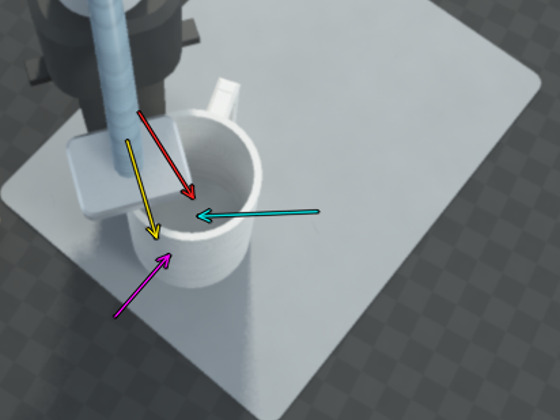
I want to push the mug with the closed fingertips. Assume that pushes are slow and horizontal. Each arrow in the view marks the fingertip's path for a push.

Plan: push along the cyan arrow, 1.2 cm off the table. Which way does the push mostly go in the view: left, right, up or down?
left

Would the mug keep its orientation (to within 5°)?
Yes.
